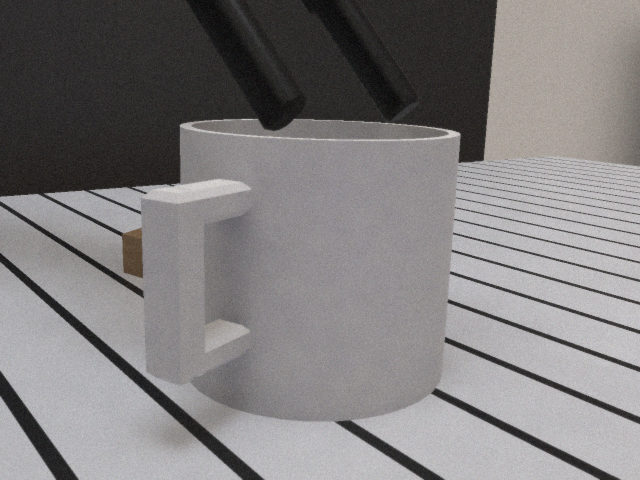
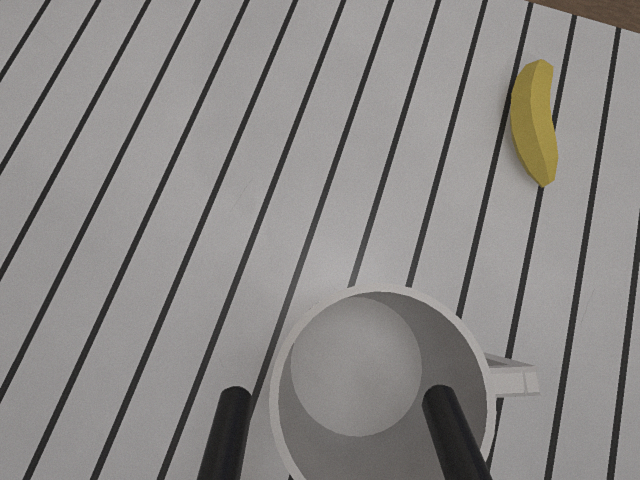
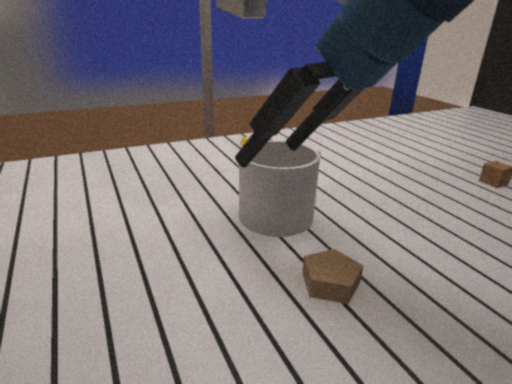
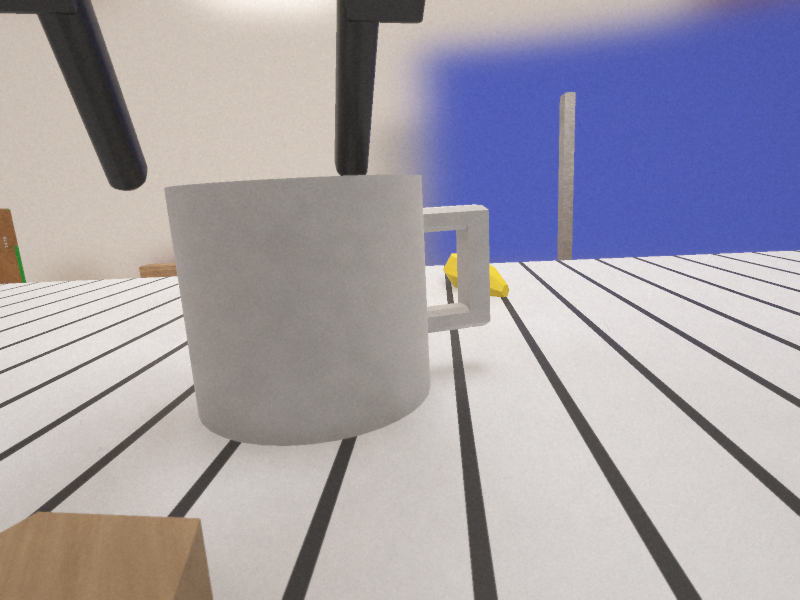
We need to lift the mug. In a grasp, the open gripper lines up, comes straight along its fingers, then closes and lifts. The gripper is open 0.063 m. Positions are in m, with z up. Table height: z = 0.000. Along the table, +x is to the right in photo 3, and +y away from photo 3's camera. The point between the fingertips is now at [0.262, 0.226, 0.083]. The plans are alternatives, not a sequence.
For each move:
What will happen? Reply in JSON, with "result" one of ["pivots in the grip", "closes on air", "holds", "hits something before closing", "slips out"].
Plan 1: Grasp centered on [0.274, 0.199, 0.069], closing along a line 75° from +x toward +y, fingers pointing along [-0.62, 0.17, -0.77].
{"result": "holds"}
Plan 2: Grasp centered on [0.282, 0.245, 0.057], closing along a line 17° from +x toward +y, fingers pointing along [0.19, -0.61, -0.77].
{"result": "hits something before closing"}
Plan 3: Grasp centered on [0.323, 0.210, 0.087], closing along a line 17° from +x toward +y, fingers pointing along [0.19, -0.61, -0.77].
{"result": "closes on air"}
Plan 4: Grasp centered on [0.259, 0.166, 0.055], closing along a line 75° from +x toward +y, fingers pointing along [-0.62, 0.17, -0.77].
{"result": "hits something before closing"}
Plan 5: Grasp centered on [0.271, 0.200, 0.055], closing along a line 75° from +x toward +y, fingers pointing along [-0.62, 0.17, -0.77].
{"result": "holds"}
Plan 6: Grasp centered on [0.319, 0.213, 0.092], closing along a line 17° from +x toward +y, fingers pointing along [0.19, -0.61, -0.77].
{"result": "closes on air"}
